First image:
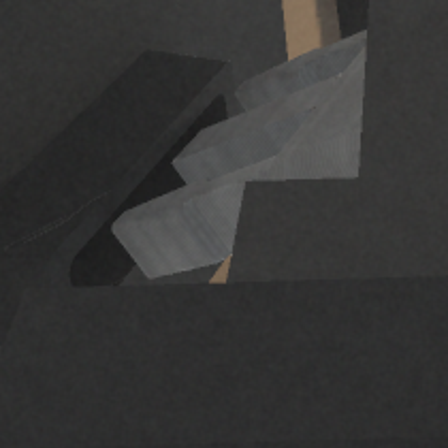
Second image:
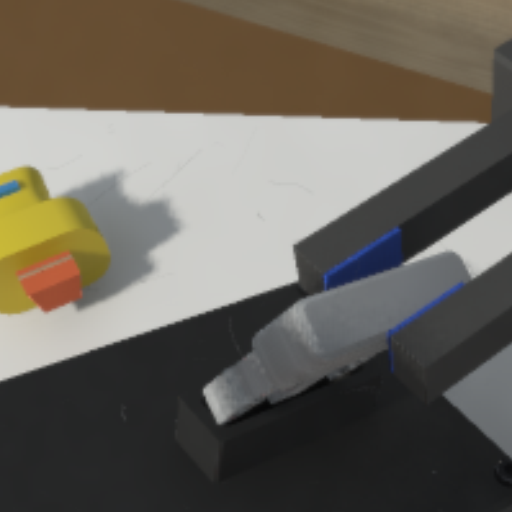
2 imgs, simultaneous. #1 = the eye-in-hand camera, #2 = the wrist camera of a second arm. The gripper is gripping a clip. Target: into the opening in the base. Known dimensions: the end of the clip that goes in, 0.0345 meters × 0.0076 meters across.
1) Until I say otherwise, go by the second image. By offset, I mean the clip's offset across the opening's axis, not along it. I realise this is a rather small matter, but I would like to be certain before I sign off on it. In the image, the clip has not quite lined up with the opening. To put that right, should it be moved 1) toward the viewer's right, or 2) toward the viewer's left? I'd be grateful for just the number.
1
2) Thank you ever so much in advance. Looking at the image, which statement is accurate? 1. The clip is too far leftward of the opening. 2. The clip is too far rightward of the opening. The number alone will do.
1
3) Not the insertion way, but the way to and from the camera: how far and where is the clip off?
4 mm too close to the camera
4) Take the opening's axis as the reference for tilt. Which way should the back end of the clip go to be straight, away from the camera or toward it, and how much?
Away from the camera, 22 degrees.
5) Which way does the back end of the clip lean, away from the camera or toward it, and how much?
Toward the camera, 22 degrees.
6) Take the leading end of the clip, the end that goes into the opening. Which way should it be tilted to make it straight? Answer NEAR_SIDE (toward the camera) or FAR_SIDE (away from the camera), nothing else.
NEAR_SIDE
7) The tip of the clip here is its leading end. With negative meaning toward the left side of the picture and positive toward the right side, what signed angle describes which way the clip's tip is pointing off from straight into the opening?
-24°
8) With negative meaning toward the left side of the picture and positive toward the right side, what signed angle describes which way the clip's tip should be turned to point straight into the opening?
+24°
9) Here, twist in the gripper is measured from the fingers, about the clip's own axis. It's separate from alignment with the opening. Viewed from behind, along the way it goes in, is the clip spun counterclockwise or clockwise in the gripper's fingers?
counterclockwise
